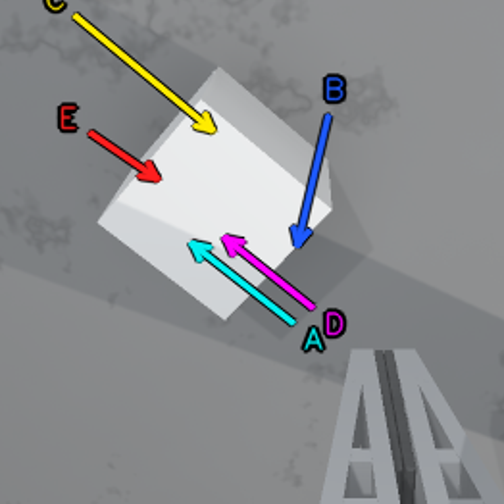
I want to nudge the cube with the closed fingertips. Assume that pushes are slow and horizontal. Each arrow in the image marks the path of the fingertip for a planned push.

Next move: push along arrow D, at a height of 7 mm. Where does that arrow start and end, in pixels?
From (311, 307) to (225, 238)

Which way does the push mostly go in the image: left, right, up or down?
left

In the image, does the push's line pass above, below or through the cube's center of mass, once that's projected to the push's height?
Below it

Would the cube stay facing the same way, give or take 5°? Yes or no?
No
